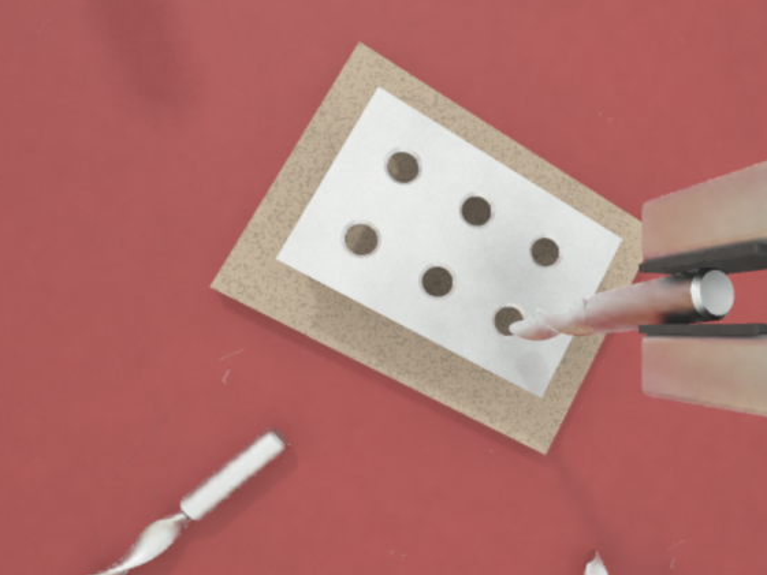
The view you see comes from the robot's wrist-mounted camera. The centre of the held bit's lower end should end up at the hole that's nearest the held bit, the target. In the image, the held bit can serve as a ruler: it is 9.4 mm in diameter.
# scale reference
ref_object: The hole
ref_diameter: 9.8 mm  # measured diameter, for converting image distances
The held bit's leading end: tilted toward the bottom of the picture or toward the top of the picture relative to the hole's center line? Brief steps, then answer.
Leading end at (522, 327)
50 mm back along its center line: (619, 310)
If it were straight, that would be at (580, 326)
The difference has a component of 16.9 px toward the top of the picture
At about 4.69 px/mm, that's 16.9 / 4.69 = 3.6 mm
Its tail end leans asin(3.6 / 50) = 4° that way, so its leading end points toward the bottom of the picture
So: Down
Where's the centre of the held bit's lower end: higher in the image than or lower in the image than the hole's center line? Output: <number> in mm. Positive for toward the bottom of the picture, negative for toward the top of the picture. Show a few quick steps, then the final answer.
Leading end at (522, 327), hole at (509, 321)
Gap along the axis ≈ 9.5 mm
Pushed straight in, it lands at (515, 327)
Its miss has a component of 6.4 px toward the bottom of the picture
Scale that way ≈ 3.07 px/mm
Offset = 6.4 / 3.07 = 2.1 mm
So: 2.1
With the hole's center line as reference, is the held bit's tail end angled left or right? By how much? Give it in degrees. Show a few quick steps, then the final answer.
Leading end at (522, 327)
50 mm back along its center line: (619, 310)
If it were straight, that would be at (580, 326)
The difference has a component of 40.8 px right
At about 4.39 px/mm, that's 40.8 / 4.39 = 9.3 mm
Its tail end leans asin(9.3 / 50) = 11° that way, so its leading end points left
So: 11 degrees right
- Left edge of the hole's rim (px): (494, 321)
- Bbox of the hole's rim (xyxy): [494, 306, 524, 336]
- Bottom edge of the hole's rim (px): (509, 336)
